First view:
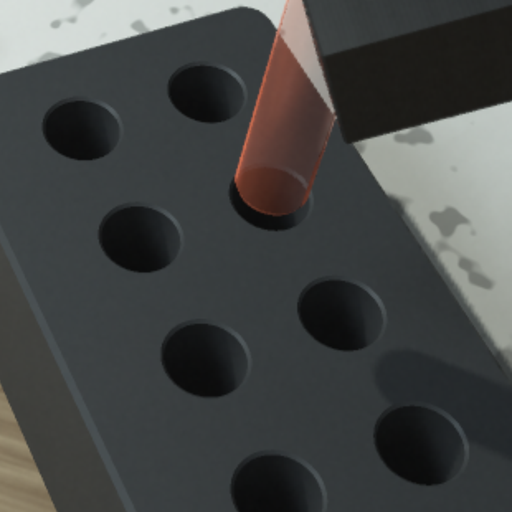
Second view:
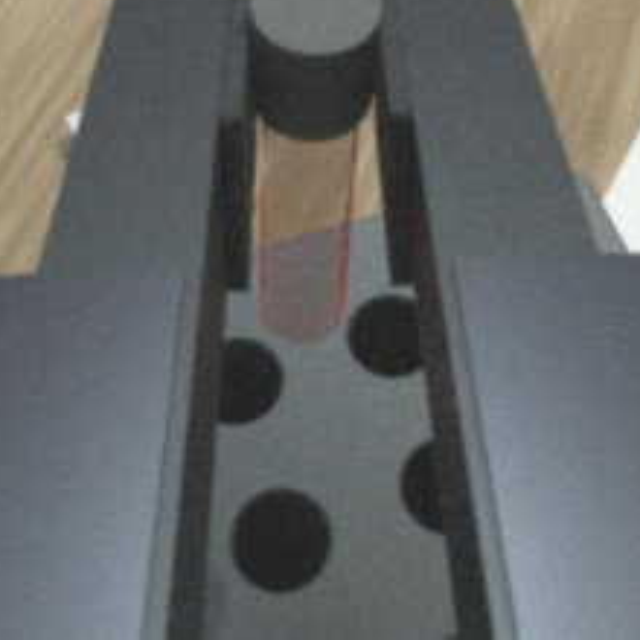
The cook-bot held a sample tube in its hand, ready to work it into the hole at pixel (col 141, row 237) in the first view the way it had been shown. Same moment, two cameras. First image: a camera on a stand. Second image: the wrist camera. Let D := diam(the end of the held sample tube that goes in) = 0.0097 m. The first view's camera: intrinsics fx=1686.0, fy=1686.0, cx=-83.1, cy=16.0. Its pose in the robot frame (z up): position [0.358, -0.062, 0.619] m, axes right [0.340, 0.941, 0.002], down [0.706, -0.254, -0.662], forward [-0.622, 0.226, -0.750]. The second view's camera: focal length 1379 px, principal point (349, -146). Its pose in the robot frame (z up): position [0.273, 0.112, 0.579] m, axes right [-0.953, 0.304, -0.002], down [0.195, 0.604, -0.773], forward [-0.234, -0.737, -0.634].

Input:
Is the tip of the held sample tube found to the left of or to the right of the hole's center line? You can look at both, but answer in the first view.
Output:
Right

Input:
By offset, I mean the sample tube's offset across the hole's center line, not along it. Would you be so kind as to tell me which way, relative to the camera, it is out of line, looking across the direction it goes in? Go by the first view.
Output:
Toward the camera

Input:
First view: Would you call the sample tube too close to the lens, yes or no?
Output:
Yes

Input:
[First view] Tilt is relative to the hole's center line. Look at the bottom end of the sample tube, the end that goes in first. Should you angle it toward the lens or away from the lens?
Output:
away

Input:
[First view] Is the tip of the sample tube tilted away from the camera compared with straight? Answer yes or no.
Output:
no
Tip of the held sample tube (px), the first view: (270, 188)
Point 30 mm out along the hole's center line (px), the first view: (163, 110)
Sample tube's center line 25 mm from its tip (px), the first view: (311, 59)
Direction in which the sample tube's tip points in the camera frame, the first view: [-0.05, 0.70, 0.71]
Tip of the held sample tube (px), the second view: (302, 307)
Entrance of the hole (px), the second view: (392, 335)
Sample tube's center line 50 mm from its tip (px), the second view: (315, 19)
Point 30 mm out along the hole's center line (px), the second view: (396, 198)
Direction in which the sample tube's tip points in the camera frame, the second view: [-0.05, 0.74, 0.67]
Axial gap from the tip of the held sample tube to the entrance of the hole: 27.0 mm
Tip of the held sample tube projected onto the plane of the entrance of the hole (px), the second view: (307, 427)
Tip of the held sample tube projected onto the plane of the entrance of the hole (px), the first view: (240, 299)
